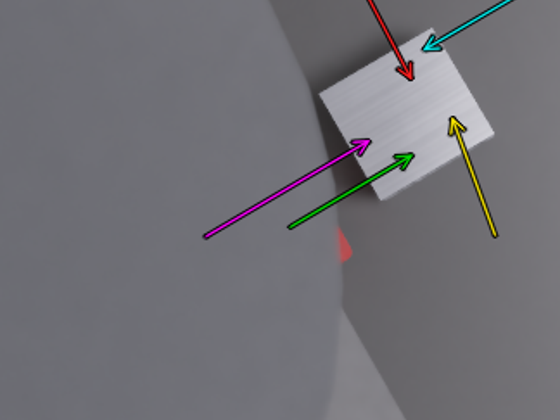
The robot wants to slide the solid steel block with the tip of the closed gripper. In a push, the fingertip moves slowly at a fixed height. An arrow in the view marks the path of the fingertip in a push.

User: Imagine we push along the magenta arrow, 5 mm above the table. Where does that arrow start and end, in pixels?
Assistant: From (205, 236) to (368, 141)

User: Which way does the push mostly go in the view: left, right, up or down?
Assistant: right

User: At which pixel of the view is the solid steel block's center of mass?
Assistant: (408, 115)

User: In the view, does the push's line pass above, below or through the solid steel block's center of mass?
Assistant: Through it

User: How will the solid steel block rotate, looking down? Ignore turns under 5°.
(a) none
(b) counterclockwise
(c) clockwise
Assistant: a
